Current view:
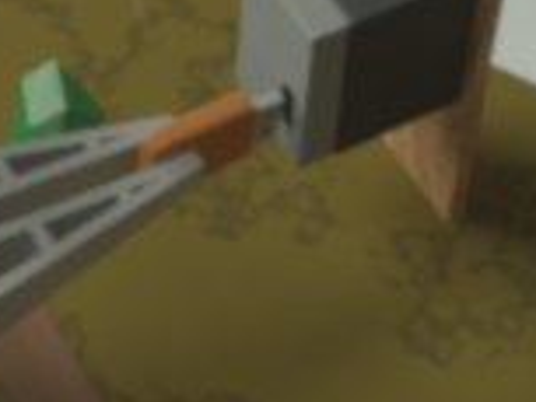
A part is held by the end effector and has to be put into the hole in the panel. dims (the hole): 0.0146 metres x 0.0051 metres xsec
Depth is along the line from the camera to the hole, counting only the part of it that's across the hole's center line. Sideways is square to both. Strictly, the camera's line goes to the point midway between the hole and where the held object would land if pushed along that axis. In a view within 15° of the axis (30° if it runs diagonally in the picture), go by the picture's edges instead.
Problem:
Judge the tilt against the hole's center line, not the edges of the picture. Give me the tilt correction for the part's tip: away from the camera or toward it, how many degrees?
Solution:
Toward the camera, 5.9°

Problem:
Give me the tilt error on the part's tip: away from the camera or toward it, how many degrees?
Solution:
Away from the camera, 5.9°

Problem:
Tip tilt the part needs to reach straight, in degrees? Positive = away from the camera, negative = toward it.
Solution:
-5.9°
